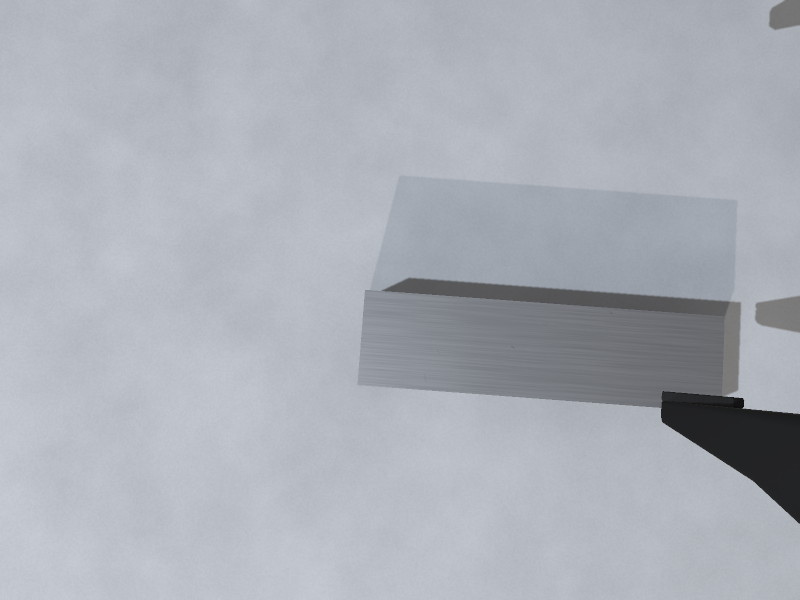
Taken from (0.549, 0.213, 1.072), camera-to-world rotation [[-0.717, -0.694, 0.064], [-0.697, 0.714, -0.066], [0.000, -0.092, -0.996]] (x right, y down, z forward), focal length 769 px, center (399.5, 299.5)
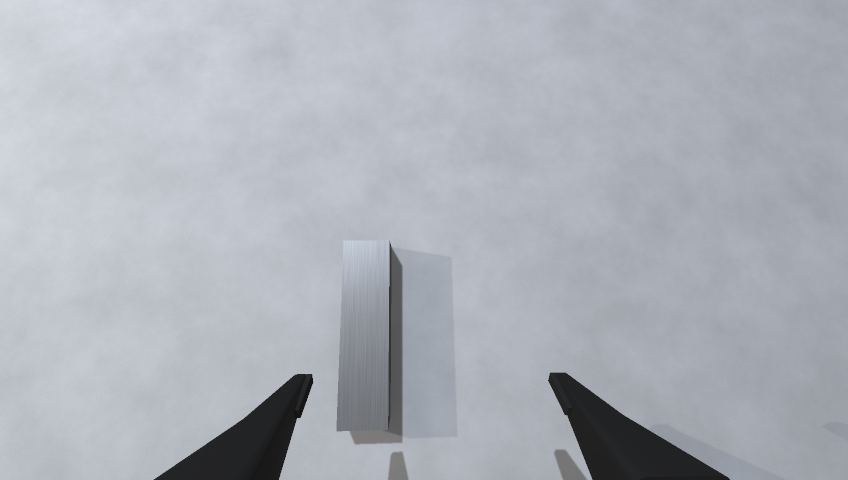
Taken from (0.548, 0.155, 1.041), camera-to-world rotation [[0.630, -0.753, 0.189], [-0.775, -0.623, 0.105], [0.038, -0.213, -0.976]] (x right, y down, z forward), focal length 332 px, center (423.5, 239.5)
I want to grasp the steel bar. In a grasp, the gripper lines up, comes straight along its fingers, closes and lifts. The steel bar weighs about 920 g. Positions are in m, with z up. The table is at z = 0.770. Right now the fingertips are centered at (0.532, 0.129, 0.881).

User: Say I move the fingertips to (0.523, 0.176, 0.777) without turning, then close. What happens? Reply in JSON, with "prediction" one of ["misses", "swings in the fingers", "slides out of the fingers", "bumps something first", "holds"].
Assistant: {"prediction": "holds"}

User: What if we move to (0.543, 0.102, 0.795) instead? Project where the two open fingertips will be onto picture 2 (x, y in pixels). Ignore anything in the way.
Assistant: (388, 366) and (539, 365)

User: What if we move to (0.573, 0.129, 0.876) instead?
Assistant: (374, 305) and (590, 305)

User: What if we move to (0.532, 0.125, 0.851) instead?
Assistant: (334, 372) and (532, 371)

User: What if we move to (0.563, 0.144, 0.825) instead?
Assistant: (354, 304) and (522, 304)
